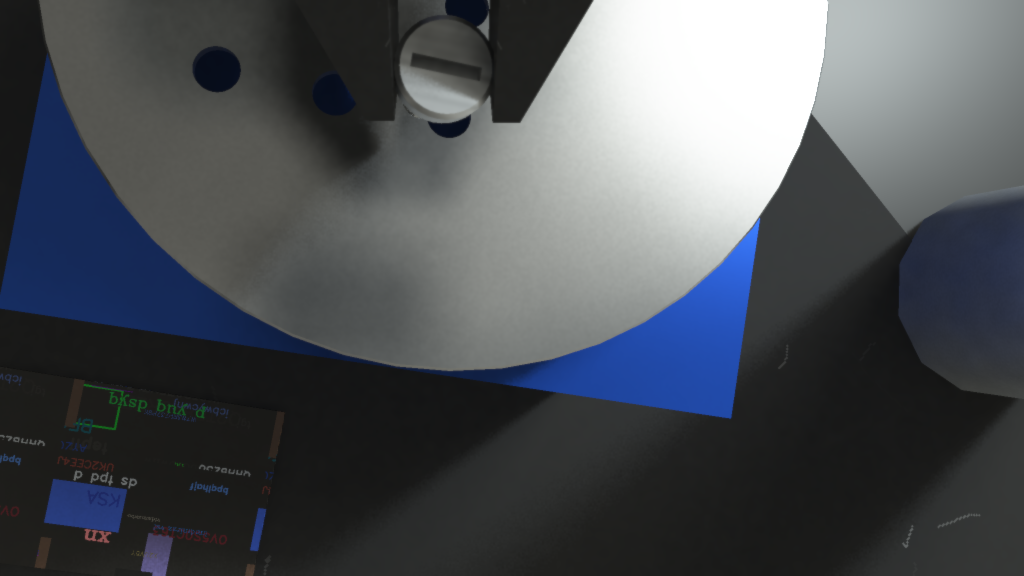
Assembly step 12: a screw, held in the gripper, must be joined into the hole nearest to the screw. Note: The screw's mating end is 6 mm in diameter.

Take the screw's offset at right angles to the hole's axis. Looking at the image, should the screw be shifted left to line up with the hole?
No
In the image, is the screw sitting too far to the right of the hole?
No
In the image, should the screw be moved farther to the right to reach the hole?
Yes
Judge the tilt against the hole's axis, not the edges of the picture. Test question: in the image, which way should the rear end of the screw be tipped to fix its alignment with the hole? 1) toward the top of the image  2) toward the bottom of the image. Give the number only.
1
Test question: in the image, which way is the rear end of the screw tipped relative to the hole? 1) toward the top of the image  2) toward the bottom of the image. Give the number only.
2
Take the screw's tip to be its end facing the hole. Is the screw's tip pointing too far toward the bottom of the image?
No
